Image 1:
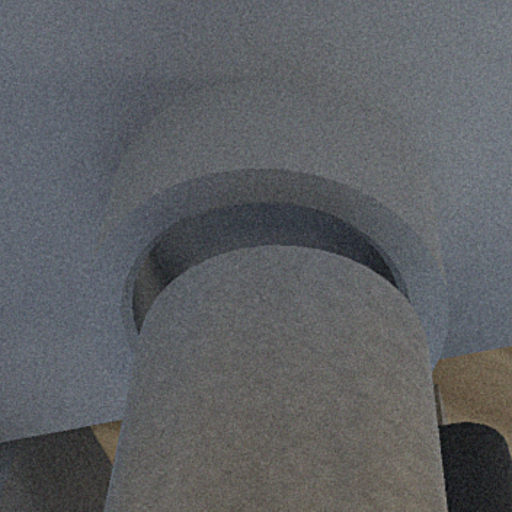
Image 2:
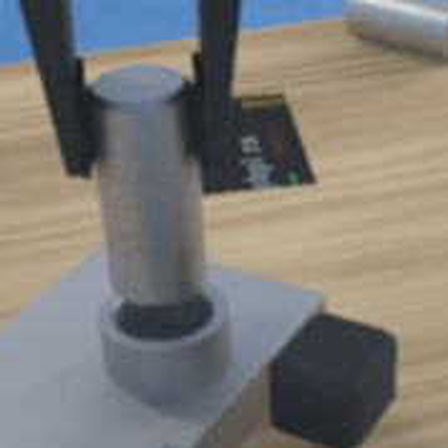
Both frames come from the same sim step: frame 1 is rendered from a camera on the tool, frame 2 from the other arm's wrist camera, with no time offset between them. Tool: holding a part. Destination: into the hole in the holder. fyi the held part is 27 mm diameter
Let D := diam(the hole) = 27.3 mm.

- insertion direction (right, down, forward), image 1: [0.05, -0.49, 0.87]
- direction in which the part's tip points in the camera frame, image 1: [0.05, -0.49, 0.87]
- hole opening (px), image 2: (163, 310)
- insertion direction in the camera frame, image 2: [0.02, 0.82, 0.57]
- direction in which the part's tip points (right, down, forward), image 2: [0.02, 0.82, 0.57]
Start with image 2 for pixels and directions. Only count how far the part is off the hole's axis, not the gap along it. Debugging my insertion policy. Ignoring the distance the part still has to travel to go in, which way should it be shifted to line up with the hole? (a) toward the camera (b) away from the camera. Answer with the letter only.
a
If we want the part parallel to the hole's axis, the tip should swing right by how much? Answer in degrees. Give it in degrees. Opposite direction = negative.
0
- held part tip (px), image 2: (160, 283)
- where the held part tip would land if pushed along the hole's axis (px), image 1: (285, 298)
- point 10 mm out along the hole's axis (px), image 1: (261, 392)
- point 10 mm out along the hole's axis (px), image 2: (160, 280)
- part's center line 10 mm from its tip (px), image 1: (280, 426)
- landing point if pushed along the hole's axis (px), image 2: (162, 304)
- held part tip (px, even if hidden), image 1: (283, 346)
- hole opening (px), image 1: (265, 319)
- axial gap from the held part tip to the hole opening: 6.8 mm
